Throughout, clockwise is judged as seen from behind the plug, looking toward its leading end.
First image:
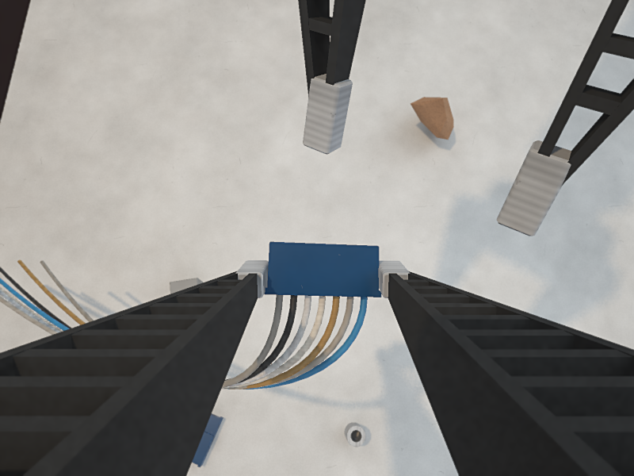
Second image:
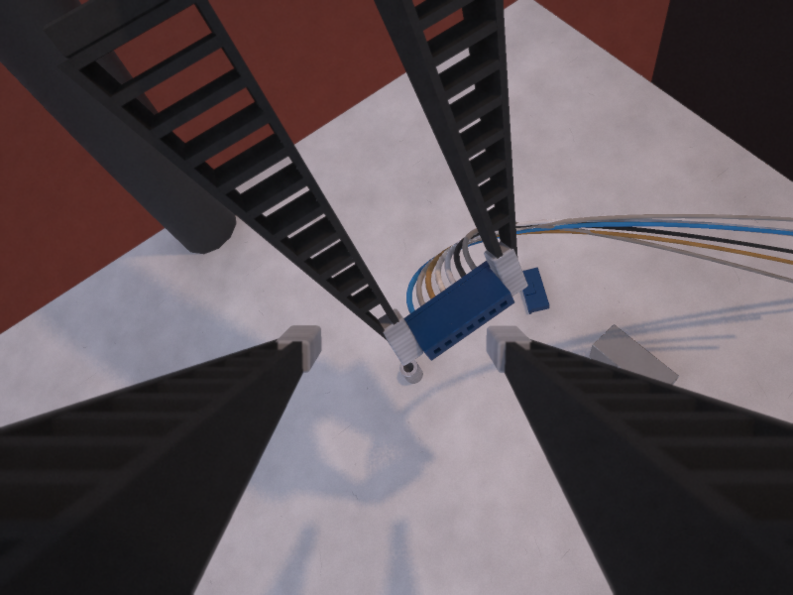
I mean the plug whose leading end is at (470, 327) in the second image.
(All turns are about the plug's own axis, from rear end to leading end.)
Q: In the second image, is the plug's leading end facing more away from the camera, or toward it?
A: Toward

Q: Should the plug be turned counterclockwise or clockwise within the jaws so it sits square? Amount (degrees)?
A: Counterclockwise, 6.1 degrees

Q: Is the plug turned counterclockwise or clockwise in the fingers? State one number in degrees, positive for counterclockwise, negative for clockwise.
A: -6.1
